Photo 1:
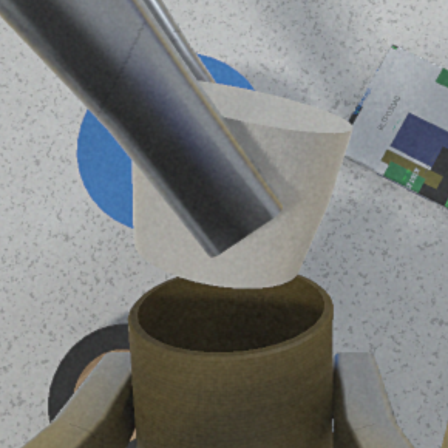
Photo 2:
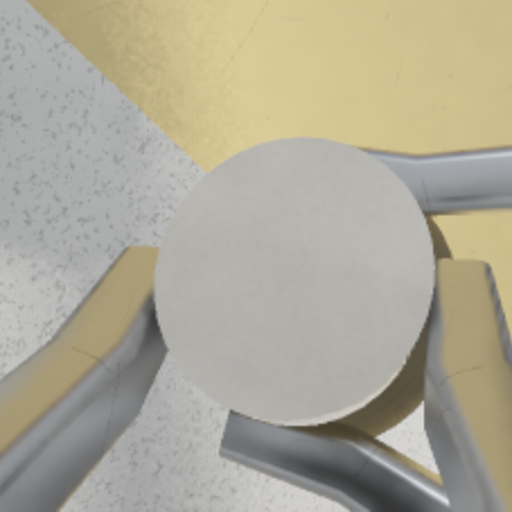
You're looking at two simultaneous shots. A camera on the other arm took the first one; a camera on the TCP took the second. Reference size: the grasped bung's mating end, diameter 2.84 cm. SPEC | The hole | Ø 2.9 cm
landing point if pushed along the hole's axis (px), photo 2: [320, 315]
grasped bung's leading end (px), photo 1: [218, 251]
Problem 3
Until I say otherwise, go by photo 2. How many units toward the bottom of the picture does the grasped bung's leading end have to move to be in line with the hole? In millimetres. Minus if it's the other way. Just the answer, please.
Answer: -2.2
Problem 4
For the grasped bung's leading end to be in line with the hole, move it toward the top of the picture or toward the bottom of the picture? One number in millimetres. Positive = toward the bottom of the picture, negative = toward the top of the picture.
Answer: -2.2
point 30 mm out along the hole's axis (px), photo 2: [254, 295]
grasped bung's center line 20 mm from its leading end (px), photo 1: [245, 120]
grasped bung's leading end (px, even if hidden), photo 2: [311, 315]
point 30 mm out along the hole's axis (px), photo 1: [226, 117]
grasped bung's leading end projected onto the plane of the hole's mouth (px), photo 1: [221, 318]
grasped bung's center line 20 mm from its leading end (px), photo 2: [297, 274]
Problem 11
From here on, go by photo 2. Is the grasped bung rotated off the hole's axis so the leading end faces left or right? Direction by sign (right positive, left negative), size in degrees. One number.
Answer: -1
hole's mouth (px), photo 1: [232, 304]
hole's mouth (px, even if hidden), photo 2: [290, 298]
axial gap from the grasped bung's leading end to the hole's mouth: 10.8 mm
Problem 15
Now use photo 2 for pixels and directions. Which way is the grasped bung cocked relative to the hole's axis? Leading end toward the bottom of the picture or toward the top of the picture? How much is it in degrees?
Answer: down, 13°
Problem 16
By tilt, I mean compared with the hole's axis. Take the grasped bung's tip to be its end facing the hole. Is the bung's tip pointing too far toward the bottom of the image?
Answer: Yes
